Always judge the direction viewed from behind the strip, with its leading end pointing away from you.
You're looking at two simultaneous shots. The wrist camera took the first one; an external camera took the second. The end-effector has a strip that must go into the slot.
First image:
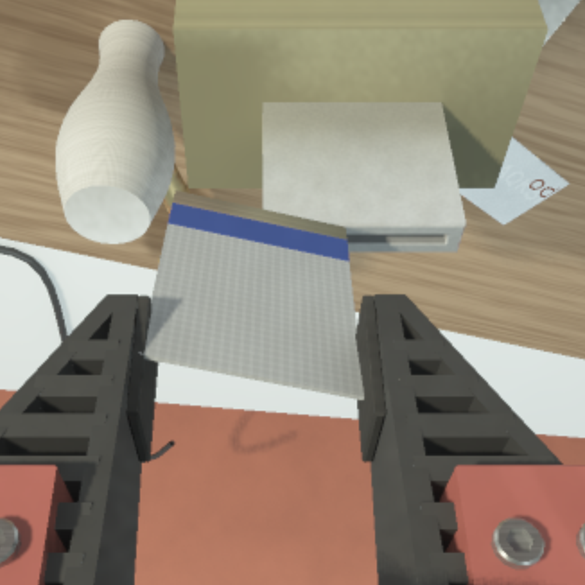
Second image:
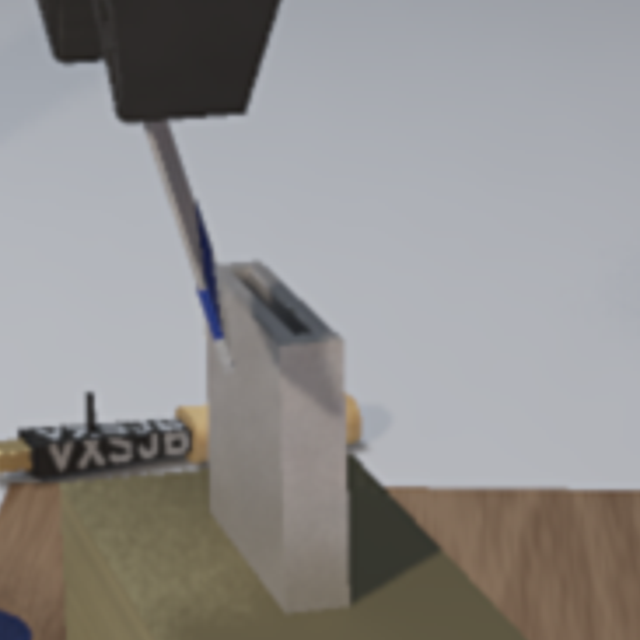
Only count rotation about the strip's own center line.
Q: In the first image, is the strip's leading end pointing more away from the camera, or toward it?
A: Away
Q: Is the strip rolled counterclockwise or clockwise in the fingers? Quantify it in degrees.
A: Clockwise, 13 degrees
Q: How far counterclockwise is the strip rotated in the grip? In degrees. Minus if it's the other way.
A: -13
